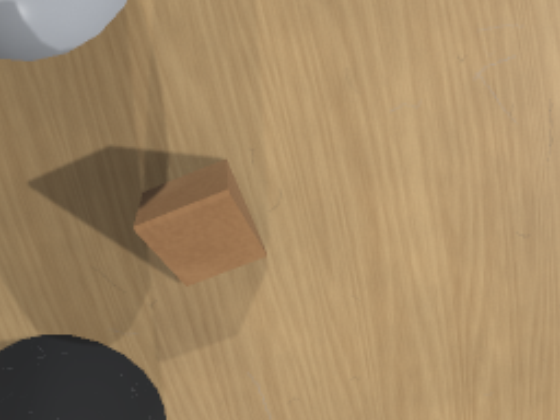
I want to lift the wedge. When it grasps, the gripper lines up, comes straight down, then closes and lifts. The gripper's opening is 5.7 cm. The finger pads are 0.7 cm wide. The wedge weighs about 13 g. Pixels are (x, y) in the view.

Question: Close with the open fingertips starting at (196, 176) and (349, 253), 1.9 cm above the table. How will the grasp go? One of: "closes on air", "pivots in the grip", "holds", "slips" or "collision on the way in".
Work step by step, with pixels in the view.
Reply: Way in: clear.
The fingers overlap it by 1.2 cm from their tips.
They meet a corner or a slope.
That's too steep for friction to hold.
Answer: slips
